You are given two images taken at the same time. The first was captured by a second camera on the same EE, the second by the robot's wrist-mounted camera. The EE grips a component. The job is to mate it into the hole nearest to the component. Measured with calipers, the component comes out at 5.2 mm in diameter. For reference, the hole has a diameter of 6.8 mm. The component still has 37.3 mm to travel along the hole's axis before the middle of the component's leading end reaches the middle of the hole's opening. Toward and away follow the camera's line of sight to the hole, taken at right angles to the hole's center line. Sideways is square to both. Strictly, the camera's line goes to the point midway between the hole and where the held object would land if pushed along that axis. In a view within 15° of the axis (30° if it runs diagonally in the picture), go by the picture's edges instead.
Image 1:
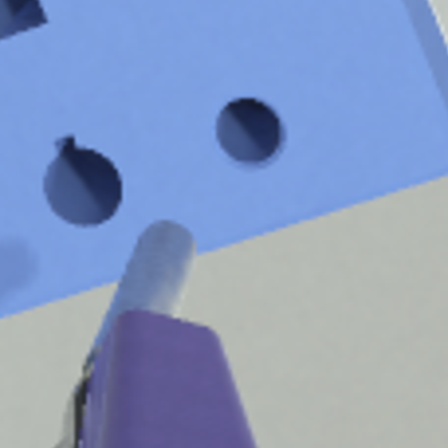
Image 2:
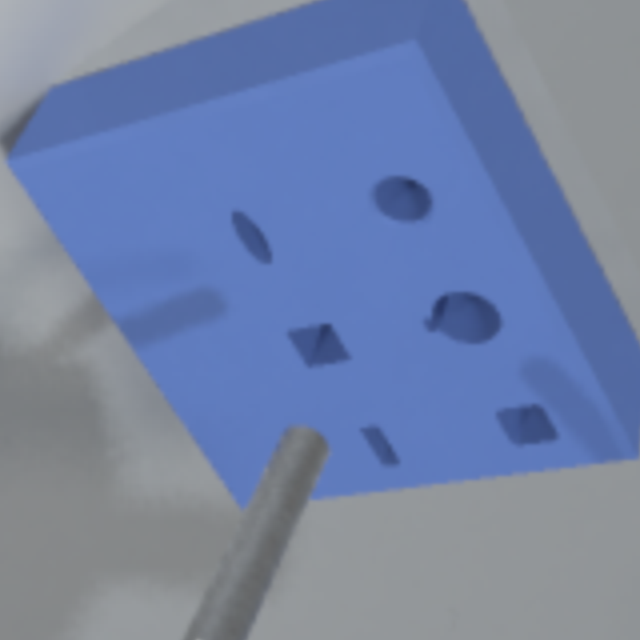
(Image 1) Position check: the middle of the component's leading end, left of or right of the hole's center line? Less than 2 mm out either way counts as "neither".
Left
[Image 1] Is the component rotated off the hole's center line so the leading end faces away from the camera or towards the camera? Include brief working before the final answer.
If it were straight, the component would be seen about 24° from end-on
It's seen about 19° from end-on
Its back end leans 24 - 19 = 5° towards the camera, so its leading end points away from the camera
Final answer: Away
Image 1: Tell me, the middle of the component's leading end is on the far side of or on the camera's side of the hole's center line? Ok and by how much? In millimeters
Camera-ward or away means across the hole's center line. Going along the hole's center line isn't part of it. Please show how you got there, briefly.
Image 1: leading end at [167, 249], hole at [247, 132]
Image 2: leading end at [307, 440], hole at [401, 202]
Let g be the gap along the axis, d the offset away from image 1's camera, and s the offset to the right in image 1
s ≈ -2.7 mm
In image 1 it looks 11.5 mm out along the axis: 0.35 g + 0.94 d + 0.02 s = 11.5
In image 2 it looks 26.1 mm out along the axis: 0.65 g + 0.07 d - 0.76 s = 26.1
Solving: g = 37.2 mm, d = -1.5 mm
Final answer: Camera's side, 1.5 mm
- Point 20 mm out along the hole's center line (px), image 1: [219, 204]
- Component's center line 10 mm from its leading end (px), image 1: [152, 288]
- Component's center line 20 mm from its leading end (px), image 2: [239, 587]
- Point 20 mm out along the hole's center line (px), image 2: [365, 316]
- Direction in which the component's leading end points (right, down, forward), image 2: [0.42, -0.54, 0.73]
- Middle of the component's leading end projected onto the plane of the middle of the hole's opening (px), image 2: [381, 213]
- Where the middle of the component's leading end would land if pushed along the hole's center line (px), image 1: [228, 107]
